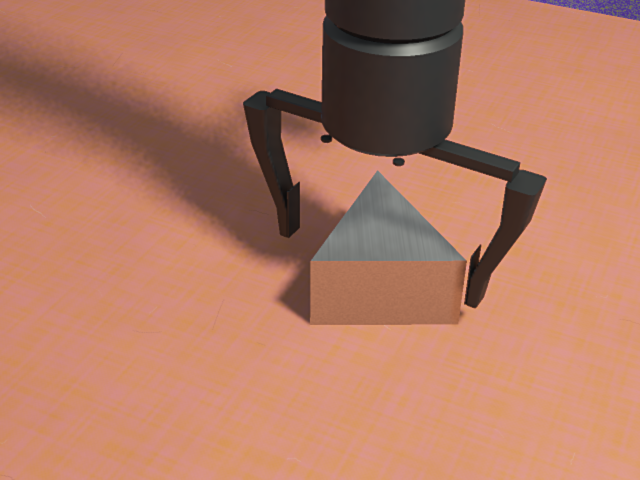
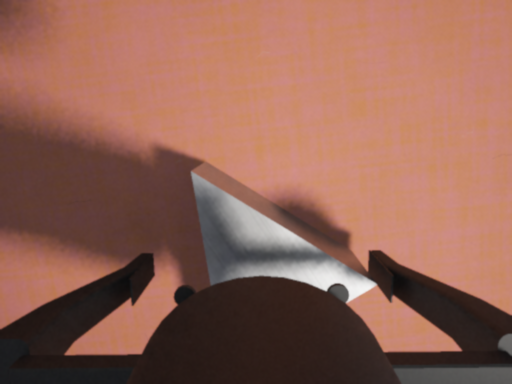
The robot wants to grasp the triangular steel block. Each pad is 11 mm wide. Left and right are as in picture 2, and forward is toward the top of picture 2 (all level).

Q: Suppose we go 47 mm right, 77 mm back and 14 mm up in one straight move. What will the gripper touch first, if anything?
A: Nothing
